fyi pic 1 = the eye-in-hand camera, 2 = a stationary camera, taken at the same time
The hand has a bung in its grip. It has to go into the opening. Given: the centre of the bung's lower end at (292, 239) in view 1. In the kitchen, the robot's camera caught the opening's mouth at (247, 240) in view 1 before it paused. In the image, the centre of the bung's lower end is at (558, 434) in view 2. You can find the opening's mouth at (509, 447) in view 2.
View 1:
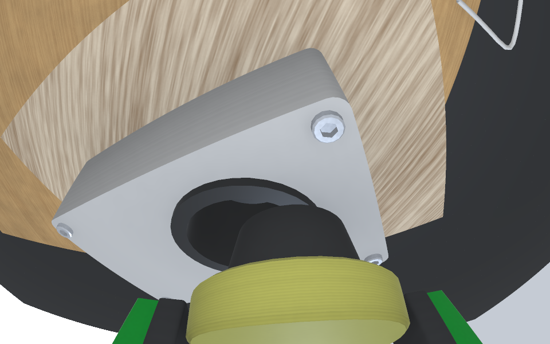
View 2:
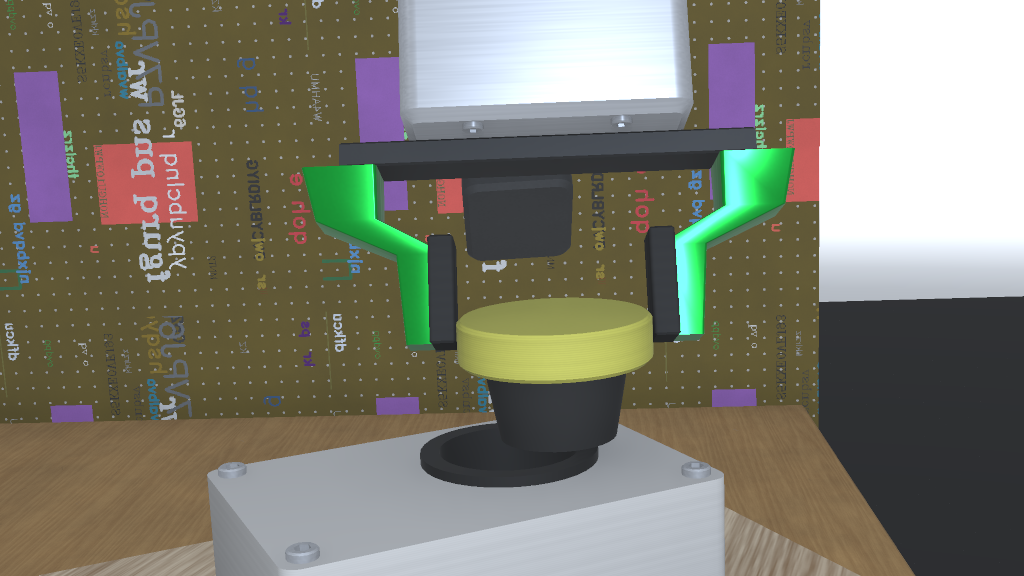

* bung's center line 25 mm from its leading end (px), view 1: (298, 334)
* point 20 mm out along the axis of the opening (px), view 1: (244, 310)
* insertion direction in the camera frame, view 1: [-0.02, -0.67, 0.74]
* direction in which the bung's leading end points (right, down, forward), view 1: [-0.02, -0.67, 0.75]
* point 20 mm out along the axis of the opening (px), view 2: (505, 365)
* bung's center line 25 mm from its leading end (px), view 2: (554, 331)
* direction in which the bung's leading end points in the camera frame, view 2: [0.05, 0.98, 0.17]
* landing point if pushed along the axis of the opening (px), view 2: (558, 441)
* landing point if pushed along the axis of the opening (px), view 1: (291, 233)

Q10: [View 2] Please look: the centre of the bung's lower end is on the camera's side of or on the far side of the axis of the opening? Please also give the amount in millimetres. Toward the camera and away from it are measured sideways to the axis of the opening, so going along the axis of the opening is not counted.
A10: far side, 3 mm

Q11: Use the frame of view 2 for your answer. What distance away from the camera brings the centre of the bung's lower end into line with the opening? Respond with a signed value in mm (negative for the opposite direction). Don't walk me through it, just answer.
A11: -3

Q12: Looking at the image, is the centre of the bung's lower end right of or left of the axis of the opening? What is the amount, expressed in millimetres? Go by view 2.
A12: right, 12 mm
